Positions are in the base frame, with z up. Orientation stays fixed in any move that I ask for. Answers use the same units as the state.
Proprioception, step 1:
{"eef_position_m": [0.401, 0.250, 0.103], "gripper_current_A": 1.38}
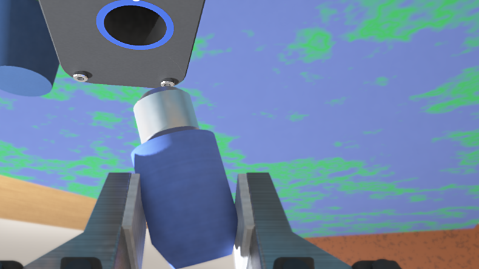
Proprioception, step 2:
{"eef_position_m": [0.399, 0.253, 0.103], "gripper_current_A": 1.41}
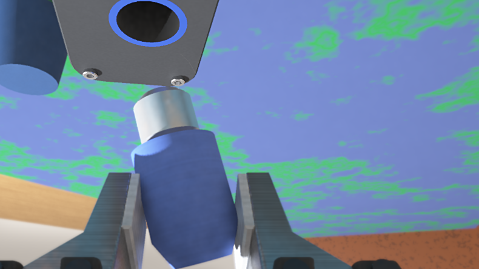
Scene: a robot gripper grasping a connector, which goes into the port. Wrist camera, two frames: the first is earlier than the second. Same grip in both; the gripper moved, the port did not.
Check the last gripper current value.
1.41 A

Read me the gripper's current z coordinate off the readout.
0.103
